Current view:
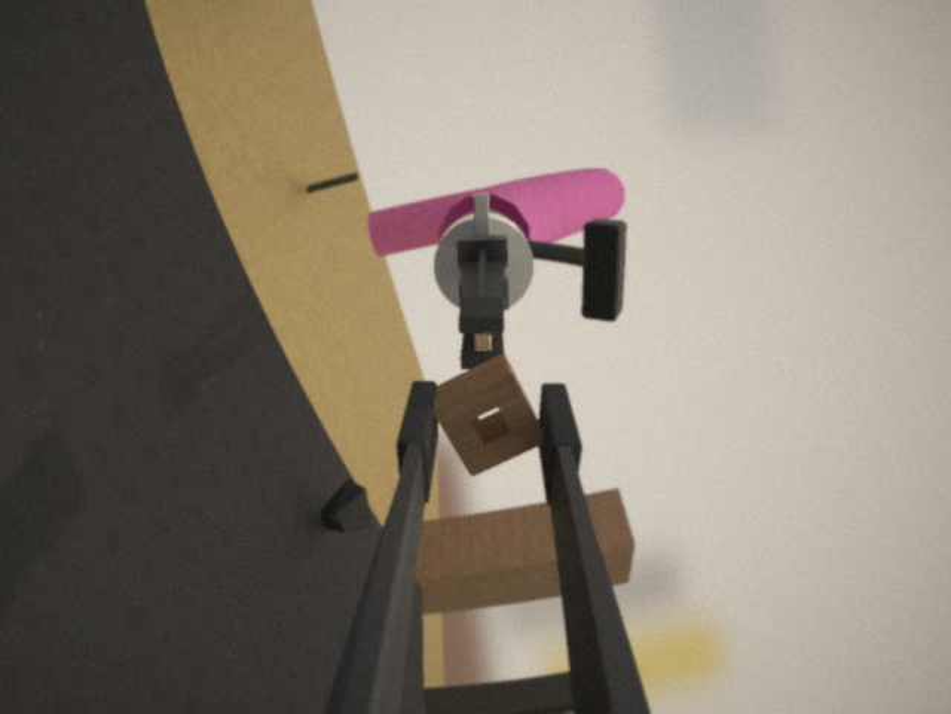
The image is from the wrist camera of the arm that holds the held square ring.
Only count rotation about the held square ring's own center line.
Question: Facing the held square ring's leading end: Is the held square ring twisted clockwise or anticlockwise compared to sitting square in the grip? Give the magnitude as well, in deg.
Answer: Clockwise, 27 deg

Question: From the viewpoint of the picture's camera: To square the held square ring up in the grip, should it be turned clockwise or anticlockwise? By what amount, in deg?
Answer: Clockwise, 27 deg
